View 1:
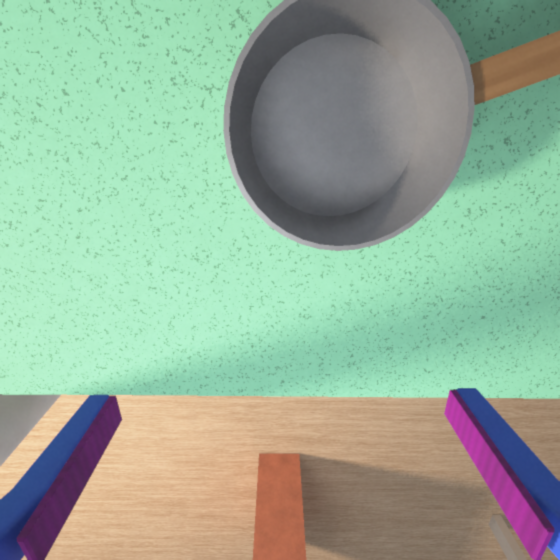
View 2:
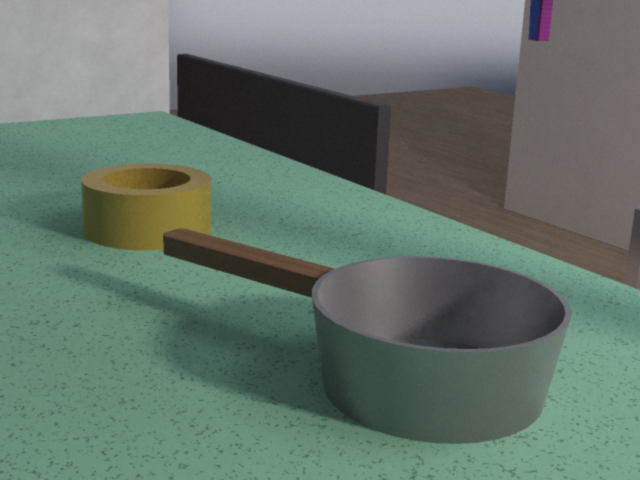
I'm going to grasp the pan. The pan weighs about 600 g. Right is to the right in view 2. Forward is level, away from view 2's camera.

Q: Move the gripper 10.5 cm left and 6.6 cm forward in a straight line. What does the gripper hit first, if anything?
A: Nothing
